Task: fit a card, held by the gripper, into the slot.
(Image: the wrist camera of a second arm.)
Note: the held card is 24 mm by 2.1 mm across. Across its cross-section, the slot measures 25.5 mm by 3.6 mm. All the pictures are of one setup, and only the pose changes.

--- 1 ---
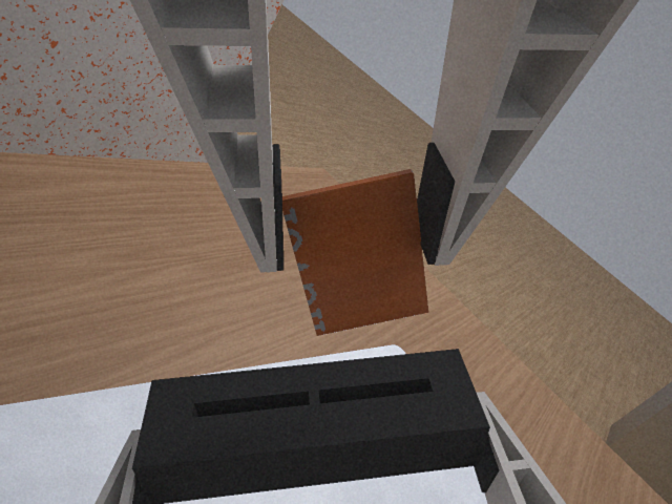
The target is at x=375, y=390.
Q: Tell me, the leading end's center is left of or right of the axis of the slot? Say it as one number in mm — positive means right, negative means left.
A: -1
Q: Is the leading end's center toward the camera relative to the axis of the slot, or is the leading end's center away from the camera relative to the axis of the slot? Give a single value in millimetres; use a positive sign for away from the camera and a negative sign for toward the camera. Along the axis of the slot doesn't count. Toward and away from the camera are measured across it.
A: 5
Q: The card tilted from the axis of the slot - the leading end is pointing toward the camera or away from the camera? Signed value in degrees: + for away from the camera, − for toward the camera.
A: -5.6
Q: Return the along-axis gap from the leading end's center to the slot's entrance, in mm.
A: 17 mm

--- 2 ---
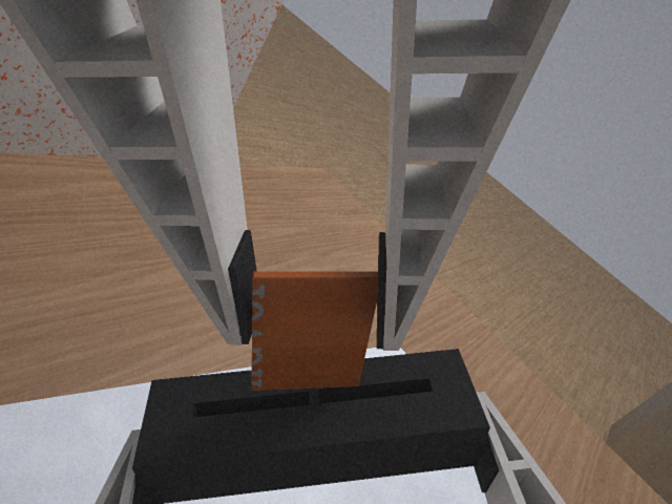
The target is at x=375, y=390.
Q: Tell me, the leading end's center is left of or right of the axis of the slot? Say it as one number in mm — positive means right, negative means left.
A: -16
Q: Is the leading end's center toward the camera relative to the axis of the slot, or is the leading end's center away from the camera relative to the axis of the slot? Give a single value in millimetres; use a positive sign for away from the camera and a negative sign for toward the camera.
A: 1
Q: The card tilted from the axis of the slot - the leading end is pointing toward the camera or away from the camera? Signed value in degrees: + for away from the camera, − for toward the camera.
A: -2.4
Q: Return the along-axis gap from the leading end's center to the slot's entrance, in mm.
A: 2 mm

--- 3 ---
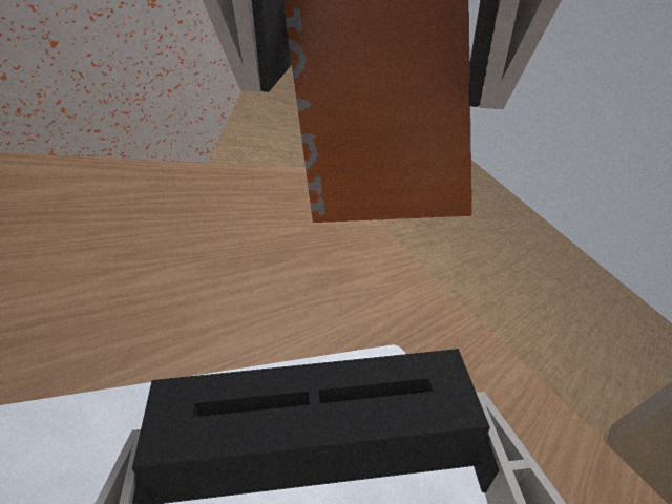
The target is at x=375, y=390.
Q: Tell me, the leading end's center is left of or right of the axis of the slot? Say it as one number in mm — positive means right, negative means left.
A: 1
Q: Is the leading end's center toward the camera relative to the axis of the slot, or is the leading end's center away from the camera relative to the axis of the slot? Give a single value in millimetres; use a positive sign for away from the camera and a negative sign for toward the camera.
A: -5
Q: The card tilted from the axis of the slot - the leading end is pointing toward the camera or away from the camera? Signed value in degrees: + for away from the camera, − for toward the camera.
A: -17.8
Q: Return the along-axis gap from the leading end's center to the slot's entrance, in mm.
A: 50 mm

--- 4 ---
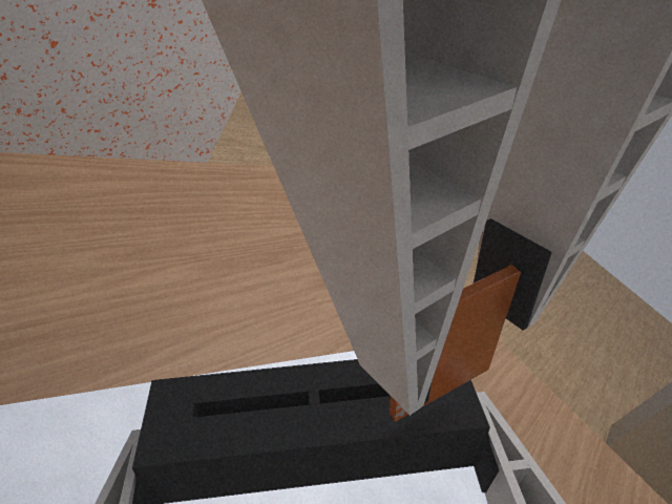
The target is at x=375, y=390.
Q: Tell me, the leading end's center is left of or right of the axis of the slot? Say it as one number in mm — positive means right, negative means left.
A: 14
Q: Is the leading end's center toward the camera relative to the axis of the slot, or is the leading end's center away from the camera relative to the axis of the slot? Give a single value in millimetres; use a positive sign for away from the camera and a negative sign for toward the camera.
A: -1
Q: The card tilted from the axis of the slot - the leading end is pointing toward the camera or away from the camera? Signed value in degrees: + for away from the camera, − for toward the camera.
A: 7.3
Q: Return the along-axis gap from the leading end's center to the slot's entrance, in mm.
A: 5 mm

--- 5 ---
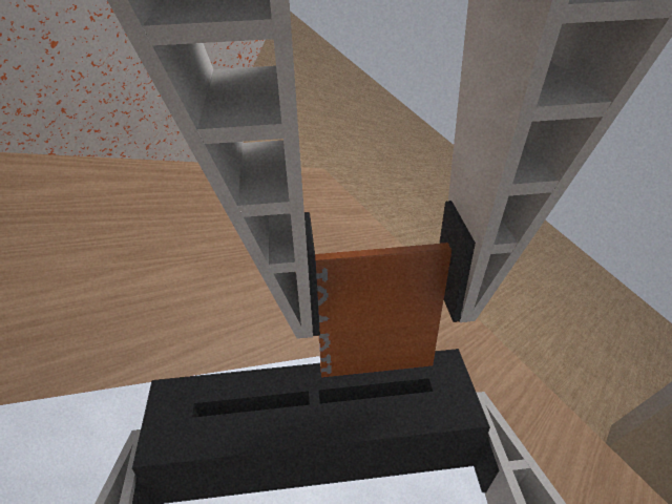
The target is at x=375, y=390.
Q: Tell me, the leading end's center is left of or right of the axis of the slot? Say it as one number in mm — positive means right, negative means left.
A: 0
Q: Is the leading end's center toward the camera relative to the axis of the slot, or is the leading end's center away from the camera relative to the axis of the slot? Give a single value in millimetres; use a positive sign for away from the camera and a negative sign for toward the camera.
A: 0
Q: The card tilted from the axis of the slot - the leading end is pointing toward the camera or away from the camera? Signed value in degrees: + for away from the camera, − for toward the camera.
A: 0.0
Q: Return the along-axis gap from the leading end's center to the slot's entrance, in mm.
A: 8 mm

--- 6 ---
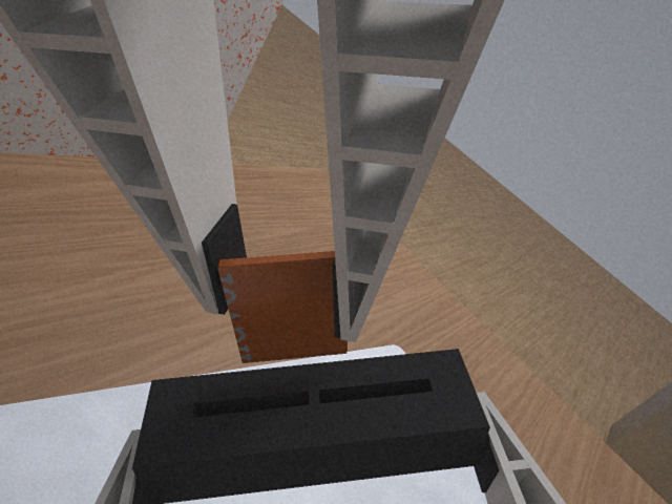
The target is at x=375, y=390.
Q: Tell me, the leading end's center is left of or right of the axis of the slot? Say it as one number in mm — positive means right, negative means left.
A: -18
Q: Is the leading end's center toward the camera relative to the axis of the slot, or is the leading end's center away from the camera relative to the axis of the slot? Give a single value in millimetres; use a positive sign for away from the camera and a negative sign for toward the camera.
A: 7
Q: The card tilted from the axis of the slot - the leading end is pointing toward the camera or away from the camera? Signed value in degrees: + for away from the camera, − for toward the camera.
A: 6.5
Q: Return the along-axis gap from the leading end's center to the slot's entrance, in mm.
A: 5 mm

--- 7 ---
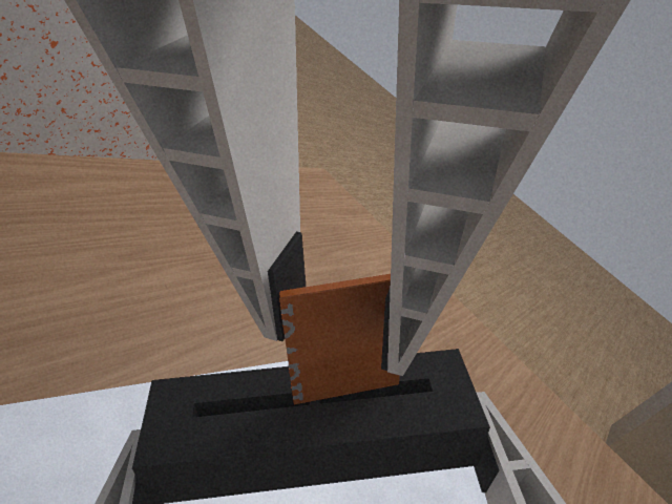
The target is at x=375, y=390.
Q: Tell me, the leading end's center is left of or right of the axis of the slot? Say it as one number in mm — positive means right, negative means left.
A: -7
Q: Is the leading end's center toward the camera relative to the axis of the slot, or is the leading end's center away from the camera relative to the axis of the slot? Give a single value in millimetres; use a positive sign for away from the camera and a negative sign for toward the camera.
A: -1
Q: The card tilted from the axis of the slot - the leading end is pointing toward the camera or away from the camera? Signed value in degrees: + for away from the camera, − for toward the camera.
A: -0.8
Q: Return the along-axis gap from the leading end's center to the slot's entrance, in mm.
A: 0 mm
